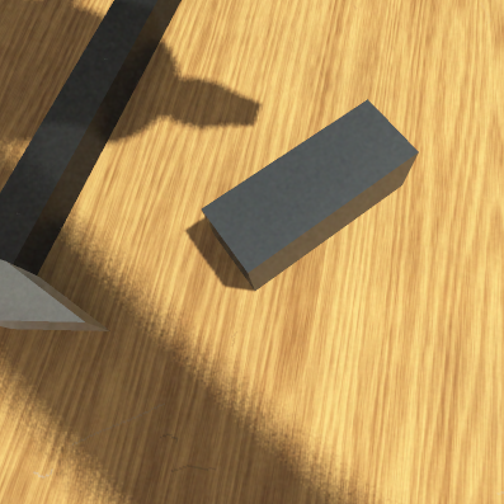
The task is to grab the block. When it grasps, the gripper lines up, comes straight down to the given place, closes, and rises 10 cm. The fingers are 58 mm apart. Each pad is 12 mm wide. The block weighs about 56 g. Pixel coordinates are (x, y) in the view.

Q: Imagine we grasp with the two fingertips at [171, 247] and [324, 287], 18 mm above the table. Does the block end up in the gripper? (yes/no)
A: no
